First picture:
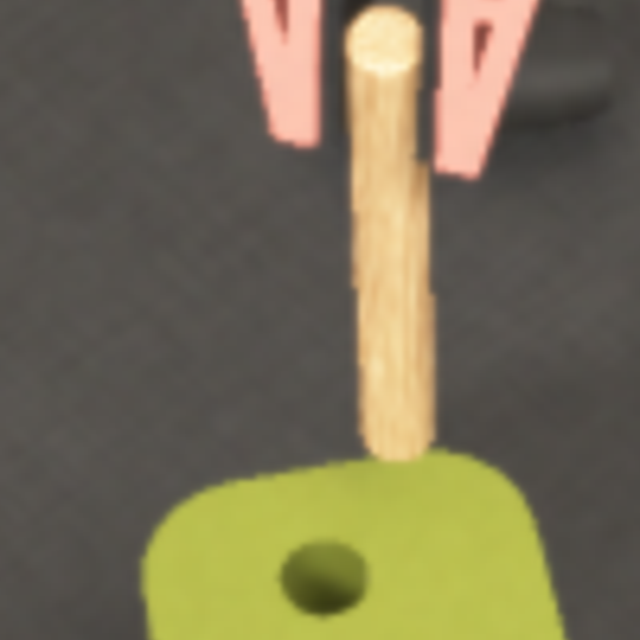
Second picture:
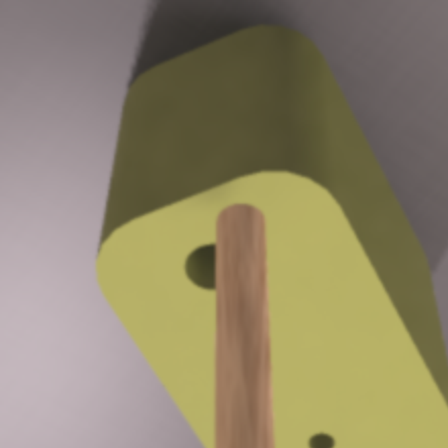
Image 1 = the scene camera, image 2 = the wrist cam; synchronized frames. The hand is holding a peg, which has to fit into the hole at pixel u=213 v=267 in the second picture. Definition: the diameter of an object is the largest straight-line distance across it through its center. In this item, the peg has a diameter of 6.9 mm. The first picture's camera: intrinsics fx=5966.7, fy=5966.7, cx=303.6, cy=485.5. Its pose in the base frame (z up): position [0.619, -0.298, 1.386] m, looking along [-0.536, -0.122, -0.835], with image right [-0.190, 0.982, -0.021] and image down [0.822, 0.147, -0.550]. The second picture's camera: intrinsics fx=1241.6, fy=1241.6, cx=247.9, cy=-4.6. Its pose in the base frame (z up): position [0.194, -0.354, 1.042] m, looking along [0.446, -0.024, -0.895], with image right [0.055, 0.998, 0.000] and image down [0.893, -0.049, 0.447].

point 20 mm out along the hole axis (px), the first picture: (320, 465)

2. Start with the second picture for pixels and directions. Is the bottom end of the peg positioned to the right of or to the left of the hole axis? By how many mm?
3.7 mm right

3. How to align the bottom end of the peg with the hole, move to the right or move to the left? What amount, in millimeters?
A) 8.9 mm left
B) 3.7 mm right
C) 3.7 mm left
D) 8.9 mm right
C
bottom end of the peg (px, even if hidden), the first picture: (398, 433)
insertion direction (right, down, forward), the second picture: [0.00, -0.45, 0.89]
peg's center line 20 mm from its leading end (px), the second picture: (242, 328)
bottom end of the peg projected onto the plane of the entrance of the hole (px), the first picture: (398, 471)

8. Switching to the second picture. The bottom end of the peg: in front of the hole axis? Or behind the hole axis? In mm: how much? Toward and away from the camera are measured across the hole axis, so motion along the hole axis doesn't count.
13.9 mm in front
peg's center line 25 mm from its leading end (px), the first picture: (394, 306)

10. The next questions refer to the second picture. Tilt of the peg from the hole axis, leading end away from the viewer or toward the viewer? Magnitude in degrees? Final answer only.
5° toward
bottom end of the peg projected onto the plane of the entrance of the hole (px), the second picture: (241, 191)
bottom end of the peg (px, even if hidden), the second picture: (240, 220)

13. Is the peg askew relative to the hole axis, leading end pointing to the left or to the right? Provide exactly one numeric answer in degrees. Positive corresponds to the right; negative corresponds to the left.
-1
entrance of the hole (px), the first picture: (324, 578)

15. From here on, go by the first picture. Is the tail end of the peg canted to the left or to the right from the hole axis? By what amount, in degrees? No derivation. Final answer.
1° left

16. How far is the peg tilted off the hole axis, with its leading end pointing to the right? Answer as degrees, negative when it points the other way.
1
